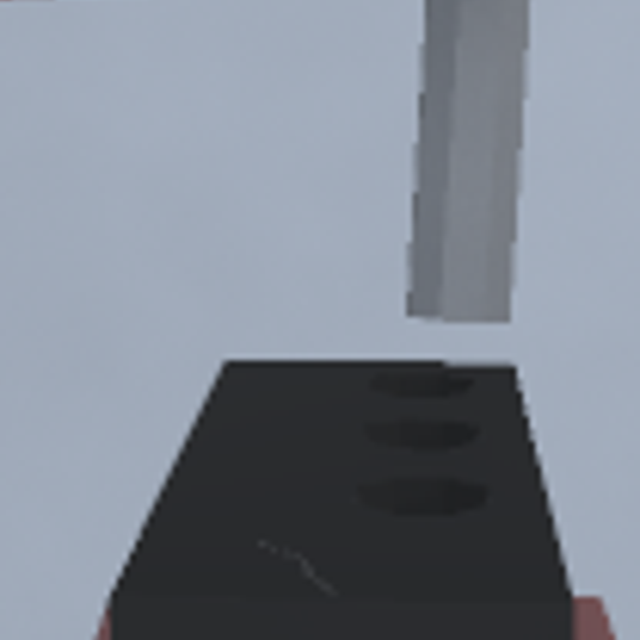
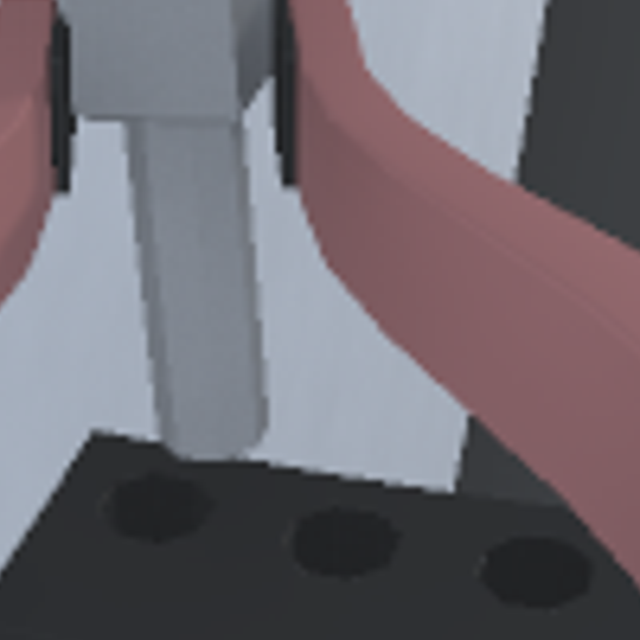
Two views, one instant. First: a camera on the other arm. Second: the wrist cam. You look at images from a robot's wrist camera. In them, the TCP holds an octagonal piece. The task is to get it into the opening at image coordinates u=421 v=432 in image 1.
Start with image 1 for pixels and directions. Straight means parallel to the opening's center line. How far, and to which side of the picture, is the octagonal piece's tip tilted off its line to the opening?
3° to the left
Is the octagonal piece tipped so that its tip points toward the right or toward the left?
Its tip points toward the left.
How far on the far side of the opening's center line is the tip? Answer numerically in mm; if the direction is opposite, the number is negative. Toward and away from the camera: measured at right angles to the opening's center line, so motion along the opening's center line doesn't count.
14
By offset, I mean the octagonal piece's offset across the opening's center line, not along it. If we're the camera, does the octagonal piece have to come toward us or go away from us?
toward us
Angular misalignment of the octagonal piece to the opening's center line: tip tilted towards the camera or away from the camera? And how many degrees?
towards, 5°
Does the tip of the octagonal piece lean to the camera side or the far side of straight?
It leans to the camera side, by 5°.
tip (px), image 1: [457, 317]
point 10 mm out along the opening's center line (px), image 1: [423, 324]
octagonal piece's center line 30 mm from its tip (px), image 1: [477, 8]
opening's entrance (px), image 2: [342, 540]
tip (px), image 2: [213, 431]
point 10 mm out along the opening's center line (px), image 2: [345, 460]
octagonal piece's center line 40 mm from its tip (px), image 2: [177, 51]
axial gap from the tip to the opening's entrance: 8 mm
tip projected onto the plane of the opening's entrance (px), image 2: [214, 494]
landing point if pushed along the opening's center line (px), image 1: [456, 396]
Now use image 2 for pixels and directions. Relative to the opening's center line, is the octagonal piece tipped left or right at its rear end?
left
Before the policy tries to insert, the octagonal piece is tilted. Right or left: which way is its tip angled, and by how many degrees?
Right, 4 degrees
